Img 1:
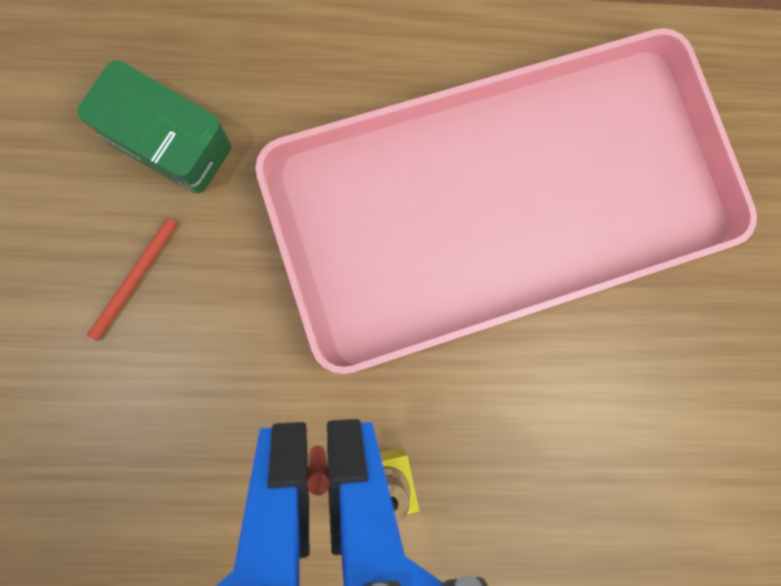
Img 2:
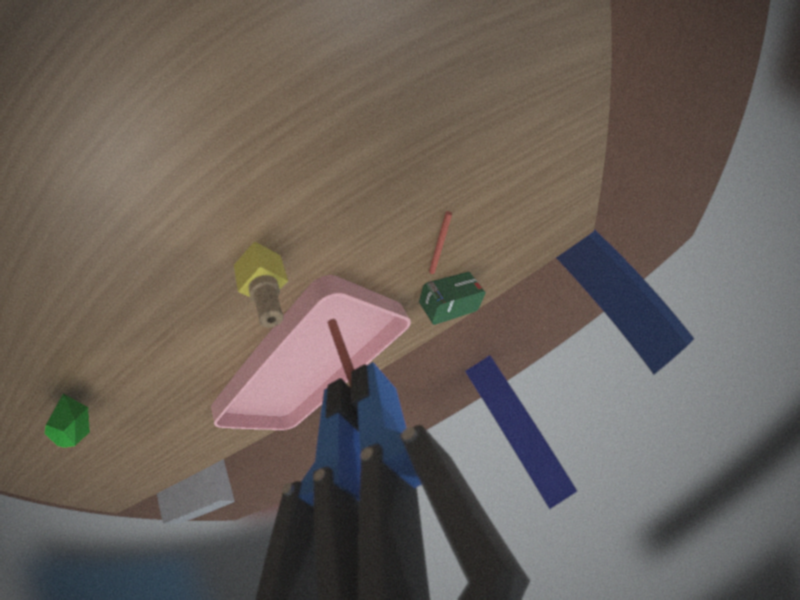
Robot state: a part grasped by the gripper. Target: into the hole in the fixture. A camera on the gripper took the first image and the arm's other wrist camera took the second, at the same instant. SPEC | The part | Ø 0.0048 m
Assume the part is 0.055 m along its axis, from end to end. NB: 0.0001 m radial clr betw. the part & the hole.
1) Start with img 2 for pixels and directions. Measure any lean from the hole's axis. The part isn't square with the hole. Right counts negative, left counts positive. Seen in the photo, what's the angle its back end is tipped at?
2°
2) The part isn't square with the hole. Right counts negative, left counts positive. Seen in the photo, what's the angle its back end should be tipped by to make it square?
-2°
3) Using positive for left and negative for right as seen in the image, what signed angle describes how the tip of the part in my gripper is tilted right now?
-2°
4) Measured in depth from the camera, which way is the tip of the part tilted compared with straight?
Toward the camera
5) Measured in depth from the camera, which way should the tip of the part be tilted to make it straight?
Away from the camera
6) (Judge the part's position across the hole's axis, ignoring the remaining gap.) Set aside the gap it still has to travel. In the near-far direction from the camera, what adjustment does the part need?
Move it nearer the camera.
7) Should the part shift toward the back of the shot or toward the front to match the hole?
Toward the front
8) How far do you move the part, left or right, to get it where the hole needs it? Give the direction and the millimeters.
28 mm left
